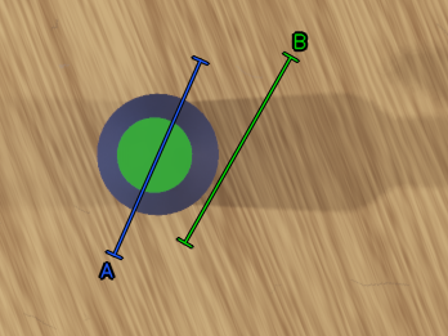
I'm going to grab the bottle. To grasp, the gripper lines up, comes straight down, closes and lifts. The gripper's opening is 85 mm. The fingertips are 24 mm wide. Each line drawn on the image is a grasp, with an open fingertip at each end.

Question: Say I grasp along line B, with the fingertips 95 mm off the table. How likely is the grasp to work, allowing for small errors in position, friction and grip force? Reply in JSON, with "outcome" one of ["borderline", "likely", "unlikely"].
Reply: {"outcome": "unlikely"}
